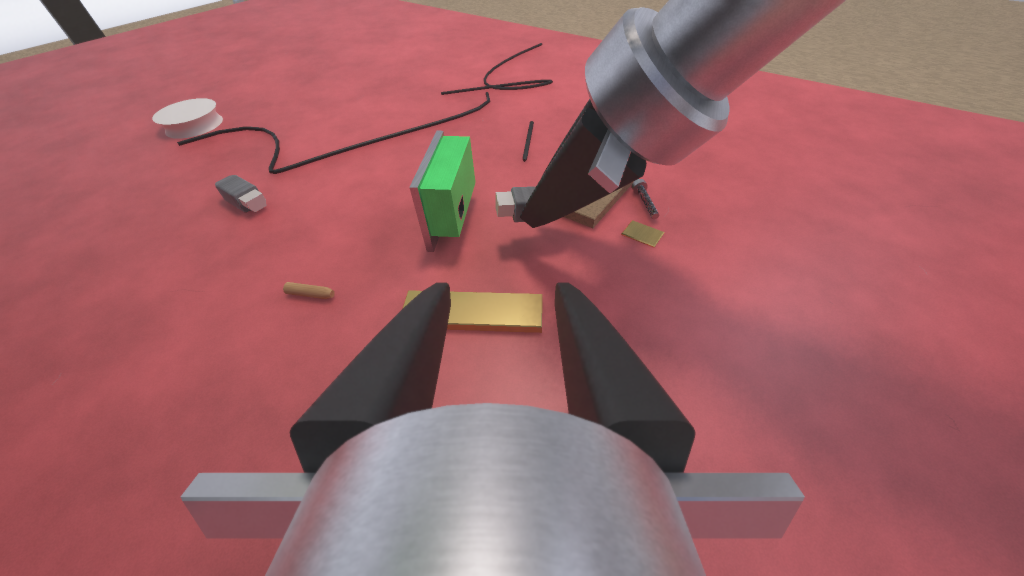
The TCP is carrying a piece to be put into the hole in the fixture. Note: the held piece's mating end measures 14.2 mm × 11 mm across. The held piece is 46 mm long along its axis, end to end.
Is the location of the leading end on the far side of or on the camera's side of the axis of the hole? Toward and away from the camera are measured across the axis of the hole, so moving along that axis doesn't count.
Camera's side
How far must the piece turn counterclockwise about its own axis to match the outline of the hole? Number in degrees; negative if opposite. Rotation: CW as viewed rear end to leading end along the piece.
0
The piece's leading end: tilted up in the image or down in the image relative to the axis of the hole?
Down
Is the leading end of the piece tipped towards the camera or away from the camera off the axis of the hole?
Towards
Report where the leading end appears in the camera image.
(496, 205)
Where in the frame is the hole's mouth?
(461, 208)
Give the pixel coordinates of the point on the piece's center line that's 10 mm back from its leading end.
(511, 204)
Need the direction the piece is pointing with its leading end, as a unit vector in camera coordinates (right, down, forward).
[-0.98, 0.08, -0.16]
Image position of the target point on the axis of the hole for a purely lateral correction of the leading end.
(498, 209)
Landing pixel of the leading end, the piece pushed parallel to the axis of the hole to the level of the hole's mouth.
(458, 204)
